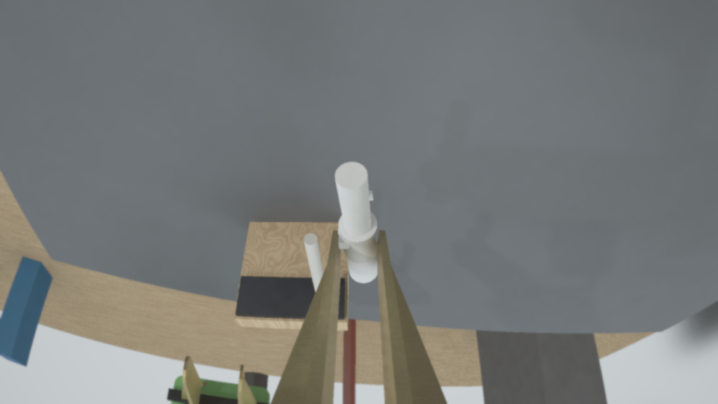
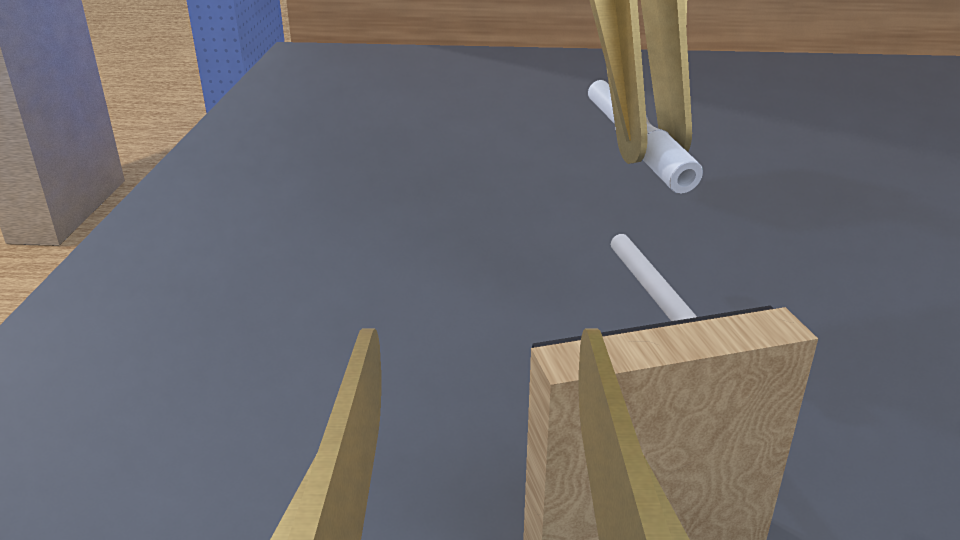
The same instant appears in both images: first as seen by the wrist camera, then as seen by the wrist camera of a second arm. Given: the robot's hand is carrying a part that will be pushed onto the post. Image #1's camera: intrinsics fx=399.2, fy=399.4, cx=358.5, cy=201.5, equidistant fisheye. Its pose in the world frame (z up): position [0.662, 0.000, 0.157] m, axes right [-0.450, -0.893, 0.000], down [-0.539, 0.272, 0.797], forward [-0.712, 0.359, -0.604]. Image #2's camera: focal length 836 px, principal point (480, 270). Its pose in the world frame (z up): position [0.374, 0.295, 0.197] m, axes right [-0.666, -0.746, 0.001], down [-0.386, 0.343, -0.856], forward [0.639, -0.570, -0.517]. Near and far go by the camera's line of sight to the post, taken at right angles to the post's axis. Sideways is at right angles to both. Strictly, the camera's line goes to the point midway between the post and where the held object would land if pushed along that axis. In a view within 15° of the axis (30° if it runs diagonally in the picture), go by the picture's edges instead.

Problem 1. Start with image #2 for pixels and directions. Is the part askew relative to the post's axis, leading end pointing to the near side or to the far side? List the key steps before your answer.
Leading end at (686, 177)
50 mm back along its center line: (622, 114)
If it were straight, that would be at (627, 125)
The difference has a component of 12.9 px to the near side
At about 2.18 px/mm, that's 12.9 / 2.18 = 5.9 mm
Its rear end leans asin(5.9 / 50) = 7° that way, so its leading end points to the far side
=> far side
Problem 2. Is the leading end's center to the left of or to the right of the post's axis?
right
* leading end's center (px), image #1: (363, 269)
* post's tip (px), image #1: (310, 239)
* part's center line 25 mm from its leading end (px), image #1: (360, 245)
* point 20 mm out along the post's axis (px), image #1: (305, 214)
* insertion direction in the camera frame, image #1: [0.00, 0.60, 0.80]
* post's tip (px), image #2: (619, 242)
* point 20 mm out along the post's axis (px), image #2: (597, 216)
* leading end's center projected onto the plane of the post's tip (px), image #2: (693, 184)
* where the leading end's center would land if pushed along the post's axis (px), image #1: (363, 274)
